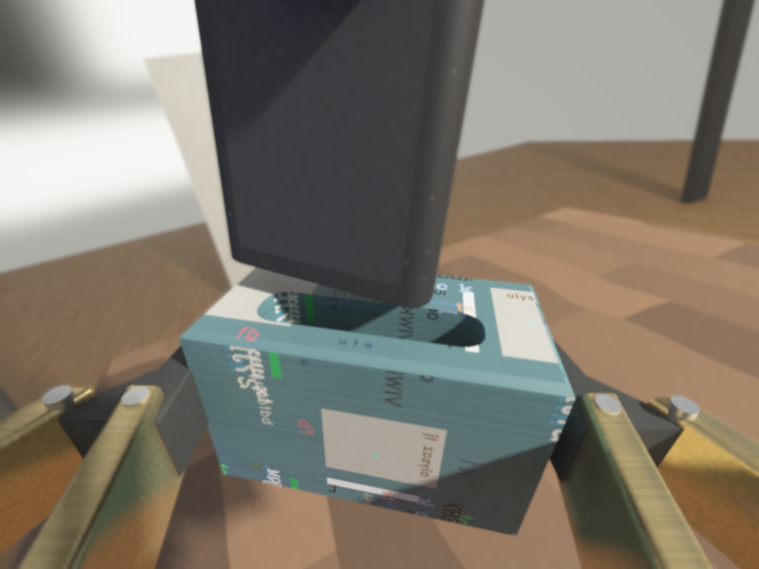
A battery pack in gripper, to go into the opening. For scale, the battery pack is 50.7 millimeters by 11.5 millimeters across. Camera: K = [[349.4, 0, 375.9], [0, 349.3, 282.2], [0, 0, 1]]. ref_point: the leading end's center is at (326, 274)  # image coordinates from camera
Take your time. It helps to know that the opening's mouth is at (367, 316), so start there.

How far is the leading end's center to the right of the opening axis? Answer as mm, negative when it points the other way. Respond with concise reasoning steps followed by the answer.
Leading end at (326, 274), opening at (367, 316)
Gap along the axis ≈ 6.7 mm
Pushed straight in, it lands at (328, 298)
Its miss has a component of 38.9 px left
Scale that way ≈ 4.24 px/mm
Offset = 38.9 / 4.24 = 9.2 mm
=> -9.2
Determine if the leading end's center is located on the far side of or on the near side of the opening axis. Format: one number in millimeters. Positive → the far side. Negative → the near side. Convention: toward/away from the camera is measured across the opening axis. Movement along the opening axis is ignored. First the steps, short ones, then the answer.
Leading end at (326, 274), opening at (367, 316)
Gap along the axis ≈ 6.7 mm
Pushed straight in, it lands at (328, 298)
Its miss has a component of 19.5 px to the far side
Scale that way ≈ 2.34 px/mm
Offset = 19.5 / 2.34 = 8.3 mm
=> +8.3
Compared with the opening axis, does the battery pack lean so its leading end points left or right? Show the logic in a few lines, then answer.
Leading end at (326, 274)
50 mm back along its center line: (327, 9)
If it were straight, that would be at (312, 8)
The difference has a component of 15.0 px right
At about 6.09 px/mm, that's 15.0 / 6.09 = 2.5 mm
Its tail end leans asin(2.5 / 50) = 3° that way, so its leading end points left
=> Left
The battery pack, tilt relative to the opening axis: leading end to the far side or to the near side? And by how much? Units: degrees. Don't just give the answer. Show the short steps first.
If it were straight, the battery pack would be seen about 62° from end-on
It's seen about 62° from end-on
Its tail end leans 62 - 62 = 0°
=> 0°
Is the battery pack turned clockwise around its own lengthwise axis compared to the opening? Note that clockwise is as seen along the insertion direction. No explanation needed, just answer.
Yes
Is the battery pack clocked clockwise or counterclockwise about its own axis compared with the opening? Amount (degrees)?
Clockwise, 11°
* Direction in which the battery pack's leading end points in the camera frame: [-0.07, 0.87, 0.49]
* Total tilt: 3°
